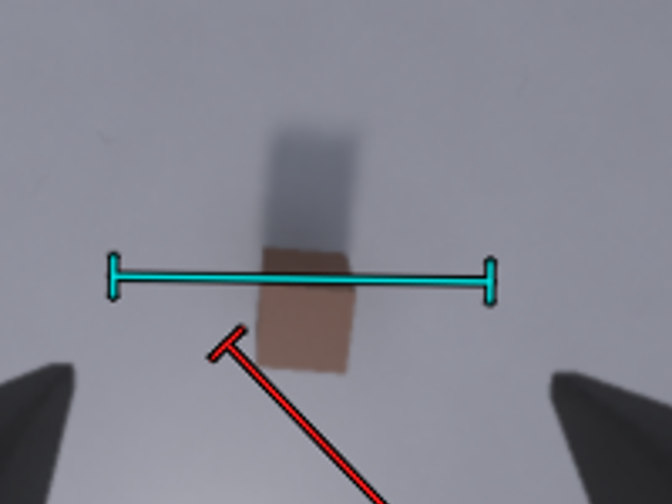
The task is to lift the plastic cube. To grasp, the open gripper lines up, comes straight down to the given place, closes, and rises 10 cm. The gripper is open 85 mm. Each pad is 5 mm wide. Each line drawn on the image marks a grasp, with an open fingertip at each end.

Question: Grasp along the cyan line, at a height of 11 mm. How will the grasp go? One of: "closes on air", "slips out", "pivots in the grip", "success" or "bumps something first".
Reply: success
